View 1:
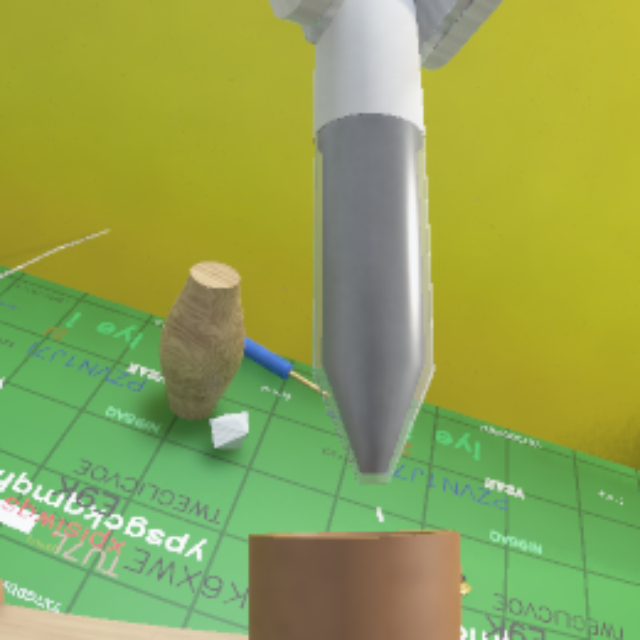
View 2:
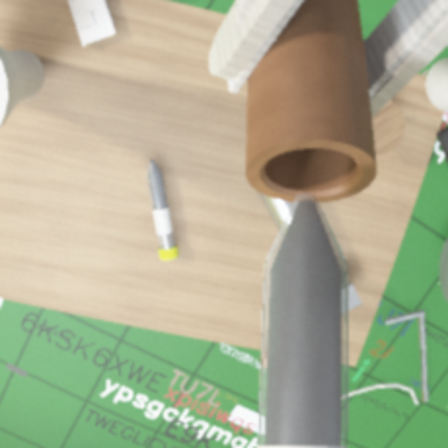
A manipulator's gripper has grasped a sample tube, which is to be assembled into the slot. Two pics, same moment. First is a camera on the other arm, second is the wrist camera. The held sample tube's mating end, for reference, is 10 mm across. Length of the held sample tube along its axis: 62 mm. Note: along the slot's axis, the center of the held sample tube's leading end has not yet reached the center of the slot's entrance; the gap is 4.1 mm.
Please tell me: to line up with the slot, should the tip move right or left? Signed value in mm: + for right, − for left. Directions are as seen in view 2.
0.7
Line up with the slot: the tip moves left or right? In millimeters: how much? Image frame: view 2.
0.7 mm right
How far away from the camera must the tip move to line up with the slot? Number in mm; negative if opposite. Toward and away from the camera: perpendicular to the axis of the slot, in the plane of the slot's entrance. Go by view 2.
1.6
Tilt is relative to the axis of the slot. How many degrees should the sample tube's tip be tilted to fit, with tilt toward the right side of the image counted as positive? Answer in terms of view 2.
-1.5°
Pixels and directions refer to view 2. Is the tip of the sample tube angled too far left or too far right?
Too far right
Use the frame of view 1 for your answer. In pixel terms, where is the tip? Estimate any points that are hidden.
[373, 482]
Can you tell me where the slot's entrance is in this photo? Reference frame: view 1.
[354, 534]
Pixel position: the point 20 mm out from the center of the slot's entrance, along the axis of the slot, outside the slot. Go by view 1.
[350, 295]
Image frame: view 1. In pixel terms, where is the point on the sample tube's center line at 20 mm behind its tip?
[371, 246]
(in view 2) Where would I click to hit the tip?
[306, 197]
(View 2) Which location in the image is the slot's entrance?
[311, 174]
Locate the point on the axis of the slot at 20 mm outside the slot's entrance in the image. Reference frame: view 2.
[315, 325]
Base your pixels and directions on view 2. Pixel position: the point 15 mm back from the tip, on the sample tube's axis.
[305, 314]
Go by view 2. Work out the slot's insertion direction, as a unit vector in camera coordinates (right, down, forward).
[0.01, -0.95, 0.33]
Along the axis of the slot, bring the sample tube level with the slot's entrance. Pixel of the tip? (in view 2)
[305, 168]
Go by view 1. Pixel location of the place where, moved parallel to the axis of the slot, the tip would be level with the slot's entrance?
[373, 534]
